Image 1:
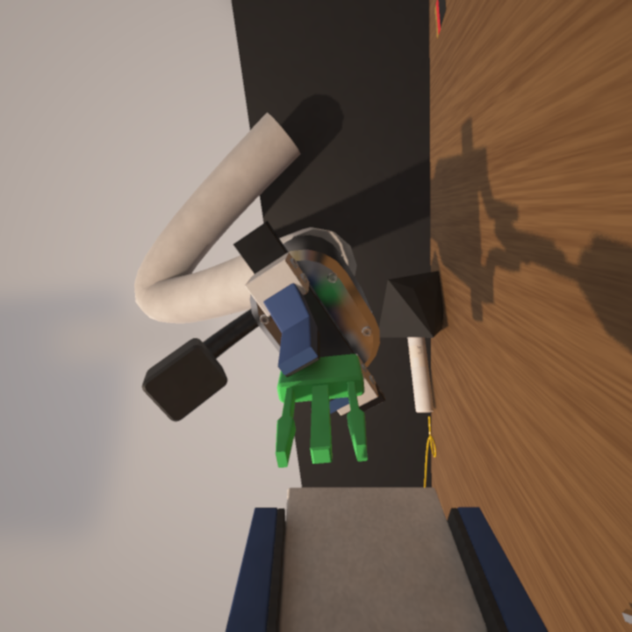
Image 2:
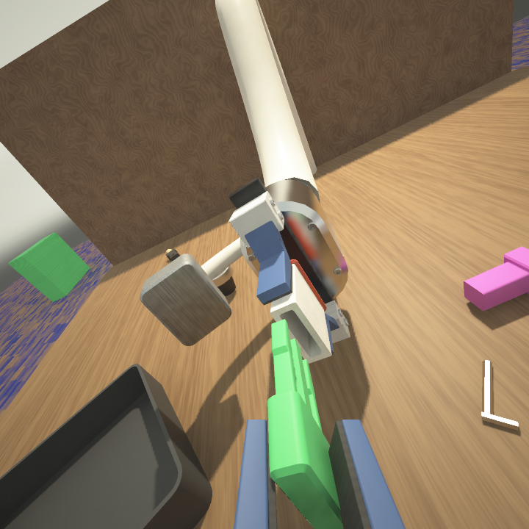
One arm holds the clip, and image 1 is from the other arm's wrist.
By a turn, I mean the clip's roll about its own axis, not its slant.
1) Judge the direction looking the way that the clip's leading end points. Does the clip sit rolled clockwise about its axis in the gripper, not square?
No
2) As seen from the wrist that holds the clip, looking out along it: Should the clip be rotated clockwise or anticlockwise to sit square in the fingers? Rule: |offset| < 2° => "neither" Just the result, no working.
Clockwise
